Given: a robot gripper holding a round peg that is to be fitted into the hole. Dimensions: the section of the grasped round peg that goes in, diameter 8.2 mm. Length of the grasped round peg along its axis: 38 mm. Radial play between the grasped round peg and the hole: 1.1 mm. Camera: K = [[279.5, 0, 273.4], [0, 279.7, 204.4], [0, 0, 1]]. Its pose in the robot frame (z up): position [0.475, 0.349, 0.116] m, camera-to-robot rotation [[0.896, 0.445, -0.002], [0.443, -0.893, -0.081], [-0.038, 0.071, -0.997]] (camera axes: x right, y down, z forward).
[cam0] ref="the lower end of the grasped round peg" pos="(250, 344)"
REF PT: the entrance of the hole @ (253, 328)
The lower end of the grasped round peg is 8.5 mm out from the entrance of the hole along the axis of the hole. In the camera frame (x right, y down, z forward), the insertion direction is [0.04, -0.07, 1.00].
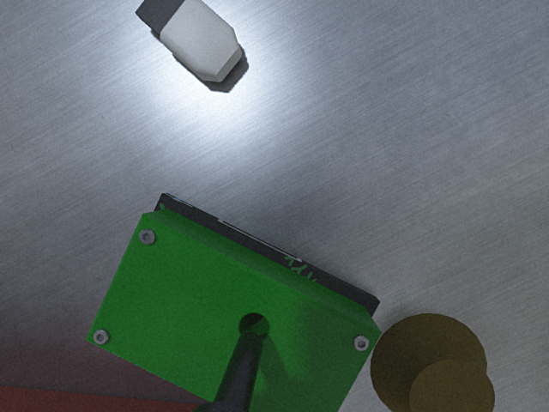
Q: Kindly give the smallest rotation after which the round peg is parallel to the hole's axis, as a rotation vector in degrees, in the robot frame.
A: [-2, 3, 0]
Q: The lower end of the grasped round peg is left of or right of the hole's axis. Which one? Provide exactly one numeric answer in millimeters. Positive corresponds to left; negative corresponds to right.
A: 0.1
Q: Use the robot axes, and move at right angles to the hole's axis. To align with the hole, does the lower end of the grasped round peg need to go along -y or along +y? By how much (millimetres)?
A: +y, 0.7 mm
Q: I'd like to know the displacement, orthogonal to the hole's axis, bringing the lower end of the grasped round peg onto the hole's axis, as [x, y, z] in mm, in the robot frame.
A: [-0.1, 0.7, 0.0]
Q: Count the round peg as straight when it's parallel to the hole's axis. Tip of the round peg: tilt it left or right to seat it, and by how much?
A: Left by 3°
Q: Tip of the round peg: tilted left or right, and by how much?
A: Right by 3°
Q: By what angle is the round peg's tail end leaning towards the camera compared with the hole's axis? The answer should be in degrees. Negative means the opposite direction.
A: -1
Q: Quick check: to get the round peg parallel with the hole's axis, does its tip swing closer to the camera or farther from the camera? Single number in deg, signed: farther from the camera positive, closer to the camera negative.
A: 1
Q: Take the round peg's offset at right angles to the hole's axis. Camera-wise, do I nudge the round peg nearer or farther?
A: nearer
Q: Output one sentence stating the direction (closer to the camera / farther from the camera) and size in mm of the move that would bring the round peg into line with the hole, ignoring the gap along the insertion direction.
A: Move it 0.7 mm closer to the camera.
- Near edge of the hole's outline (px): (257, 314)
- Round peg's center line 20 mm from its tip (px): (234, 394)
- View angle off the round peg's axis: 33°
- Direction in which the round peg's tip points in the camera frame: [0.10, -0.08, 0.99]
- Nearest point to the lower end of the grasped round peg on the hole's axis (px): (250, 342)
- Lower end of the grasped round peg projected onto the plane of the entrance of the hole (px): (253, 330)
